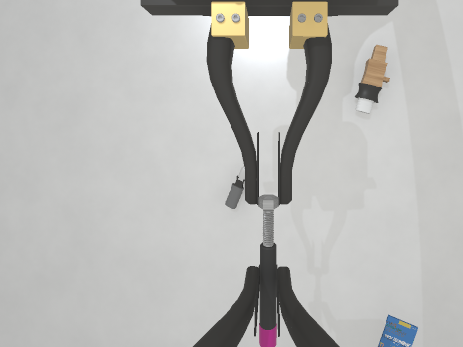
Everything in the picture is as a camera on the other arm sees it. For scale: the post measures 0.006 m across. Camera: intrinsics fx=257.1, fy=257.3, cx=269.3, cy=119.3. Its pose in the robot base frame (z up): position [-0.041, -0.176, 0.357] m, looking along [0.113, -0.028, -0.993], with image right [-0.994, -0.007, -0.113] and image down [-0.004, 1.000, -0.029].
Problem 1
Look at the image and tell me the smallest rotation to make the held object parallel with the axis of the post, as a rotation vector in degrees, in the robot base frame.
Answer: [0, 0, 0]
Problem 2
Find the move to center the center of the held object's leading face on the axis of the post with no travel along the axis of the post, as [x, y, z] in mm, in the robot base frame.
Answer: [0.0, 0.0, 0.0]
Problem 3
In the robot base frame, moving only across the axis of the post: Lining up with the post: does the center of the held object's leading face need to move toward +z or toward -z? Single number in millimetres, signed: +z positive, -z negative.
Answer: 0.0
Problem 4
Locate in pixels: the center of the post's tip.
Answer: (268, 209)
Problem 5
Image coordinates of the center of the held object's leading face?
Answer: (268, 206)
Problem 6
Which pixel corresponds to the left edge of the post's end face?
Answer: (263, 209)
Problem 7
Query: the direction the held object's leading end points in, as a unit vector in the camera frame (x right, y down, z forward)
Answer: [0.00, 1.00, 0.00]
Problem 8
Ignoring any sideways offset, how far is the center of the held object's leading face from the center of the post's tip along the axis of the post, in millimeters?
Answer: 1.6 mm
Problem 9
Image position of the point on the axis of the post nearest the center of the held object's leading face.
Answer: (268, 206)
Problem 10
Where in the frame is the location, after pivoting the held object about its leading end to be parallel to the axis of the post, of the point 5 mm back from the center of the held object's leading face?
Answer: (268, 197)
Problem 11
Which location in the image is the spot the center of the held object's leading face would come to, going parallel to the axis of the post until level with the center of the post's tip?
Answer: (268, 209)
